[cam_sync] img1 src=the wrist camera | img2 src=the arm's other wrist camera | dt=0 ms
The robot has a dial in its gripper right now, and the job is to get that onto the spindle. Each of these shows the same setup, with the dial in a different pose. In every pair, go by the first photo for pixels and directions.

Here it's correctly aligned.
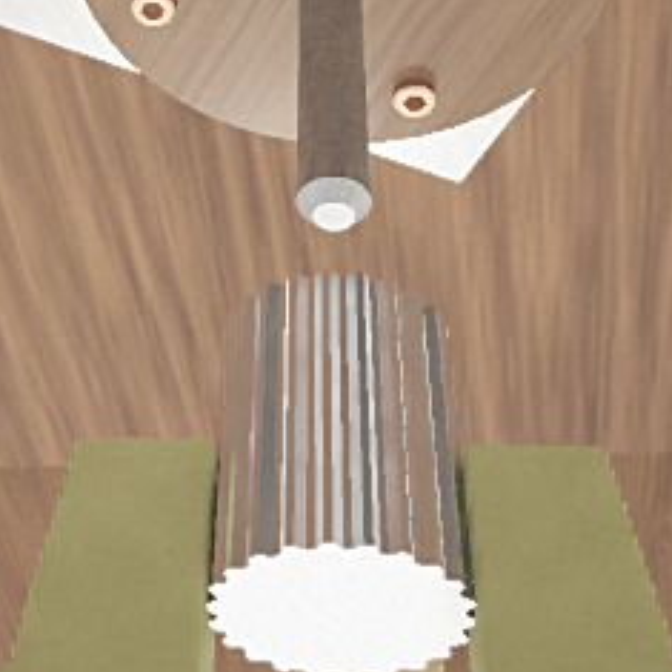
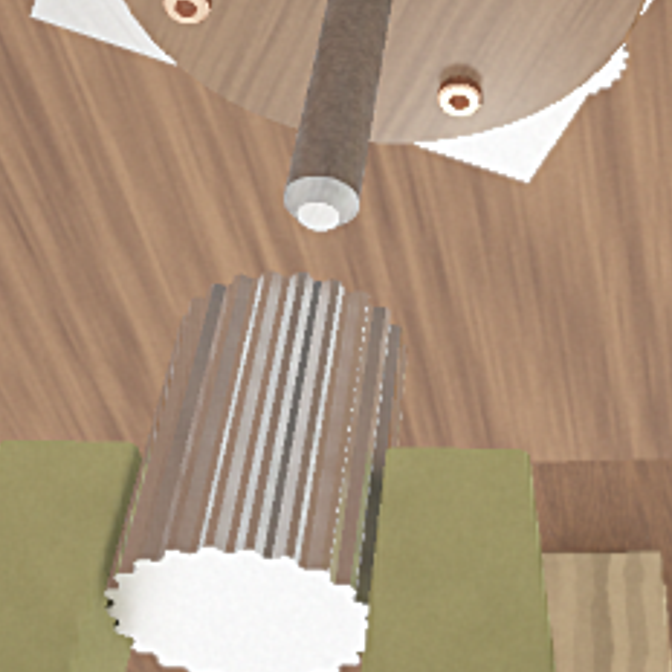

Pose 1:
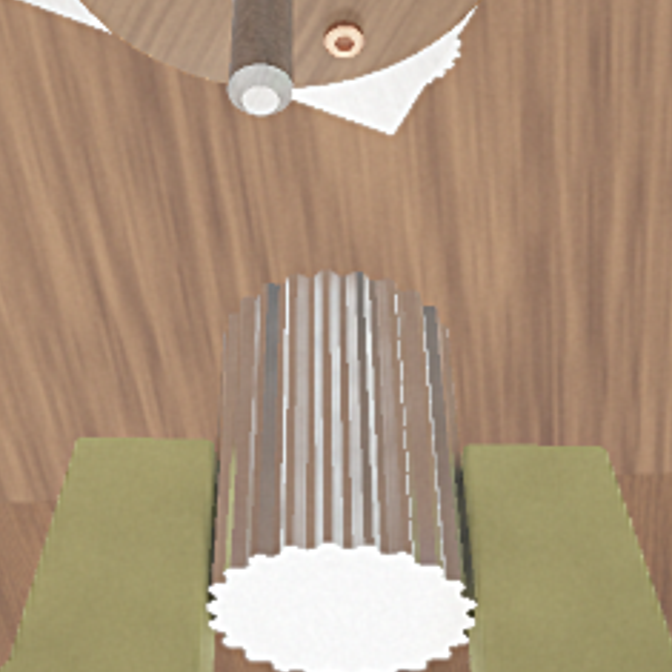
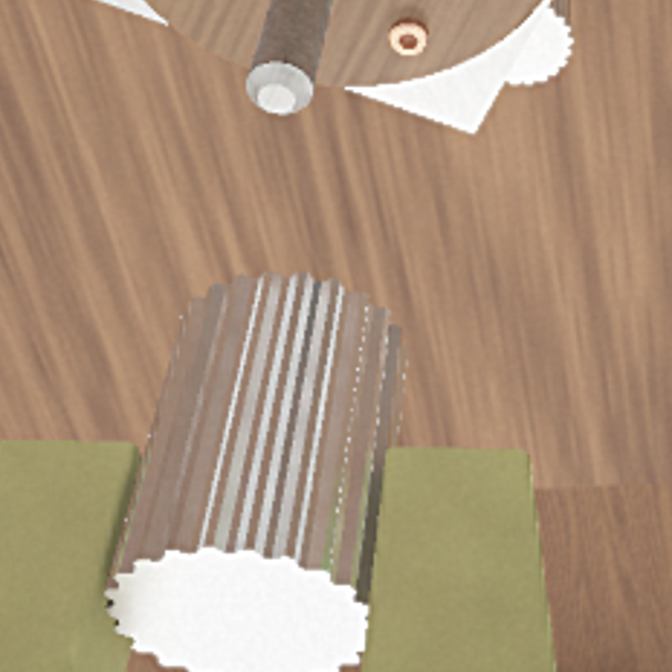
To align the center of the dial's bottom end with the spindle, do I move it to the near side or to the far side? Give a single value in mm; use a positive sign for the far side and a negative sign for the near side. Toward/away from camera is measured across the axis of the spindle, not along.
0.7
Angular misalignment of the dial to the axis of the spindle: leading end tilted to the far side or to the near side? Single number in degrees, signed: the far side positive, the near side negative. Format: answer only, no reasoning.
-5
